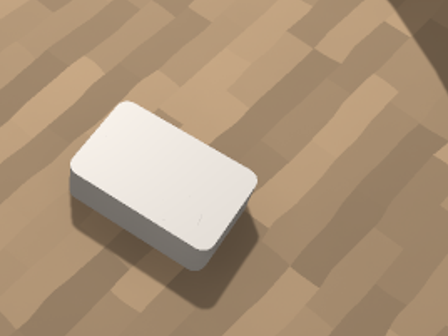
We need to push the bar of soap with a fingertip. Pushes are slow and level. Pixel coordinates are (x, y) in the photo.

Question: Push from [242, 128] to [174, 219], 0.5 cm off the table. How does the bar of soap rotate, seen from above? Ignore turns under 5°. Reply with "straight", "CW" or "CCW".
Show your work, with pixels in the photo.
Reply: In the photo, it goes mostly down.
The center of mass is at [160, 184]. Projected to the push's height, it's at [158, 190].
The push's line passes right of the center of mass.
Pushing down, right of the center of mass, turns it clockwise.
Answer: CW
